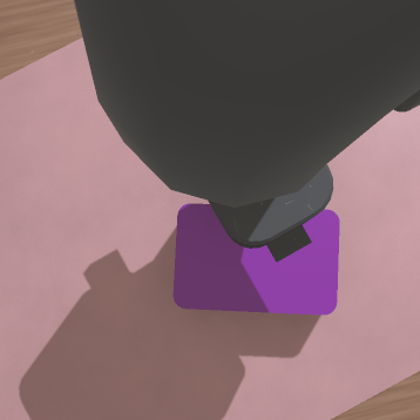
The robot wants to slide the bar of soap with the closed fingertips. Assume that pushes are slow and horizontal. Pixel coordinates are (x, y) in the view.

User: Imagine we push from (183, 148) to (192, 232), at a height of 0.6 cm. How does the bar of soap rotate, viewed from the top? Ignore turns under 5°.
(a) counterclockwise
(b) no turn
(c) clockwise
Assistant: a
